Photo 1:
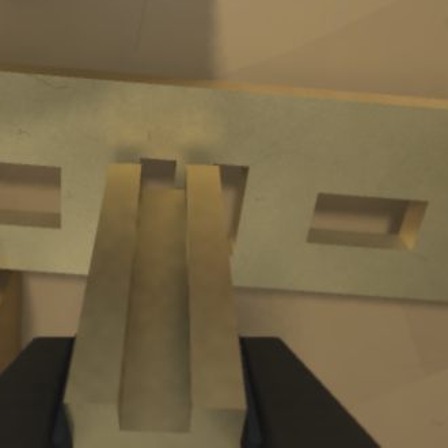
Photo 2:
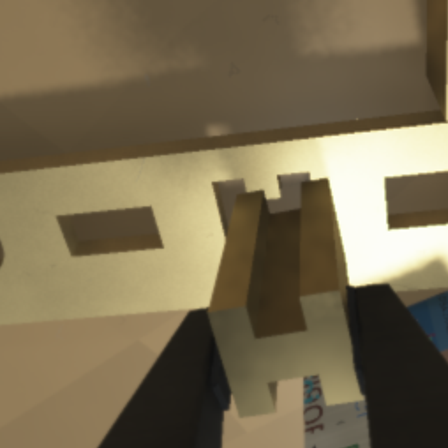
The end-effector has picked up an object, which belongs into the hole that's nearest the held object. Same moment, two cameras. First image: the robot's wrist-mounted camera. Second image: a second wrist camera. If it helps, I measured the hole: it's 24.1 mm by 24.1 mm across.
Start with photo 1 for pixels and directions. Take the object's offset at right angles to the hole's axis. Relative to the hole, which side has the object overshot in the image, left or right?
Left
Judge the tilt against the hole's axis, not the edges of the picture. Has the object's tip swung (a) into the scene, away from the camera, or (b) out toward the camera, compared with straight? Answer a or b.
b
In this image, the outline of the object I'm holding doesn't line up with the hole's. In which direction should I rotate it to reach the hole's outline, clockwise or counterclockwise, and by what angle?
Clockwise, 5°.
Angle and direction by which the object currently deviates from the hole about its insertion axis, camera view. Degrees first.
5° counterclockwise
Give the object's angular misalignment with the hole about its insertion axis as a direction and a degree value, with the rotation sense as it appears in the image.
anticlockwise 5 deg
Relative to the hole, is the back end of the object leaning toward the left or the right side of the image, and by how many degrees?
Toward the left side, 2 degrees
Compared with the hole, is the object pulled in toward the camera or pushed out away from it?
Pulled in
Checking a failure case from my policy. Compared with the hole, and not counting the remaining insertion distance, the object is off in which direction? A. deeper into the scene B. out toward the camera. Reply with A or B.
B
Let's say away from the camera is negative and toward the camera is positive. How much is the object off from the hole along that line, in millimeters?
+2.9 mm
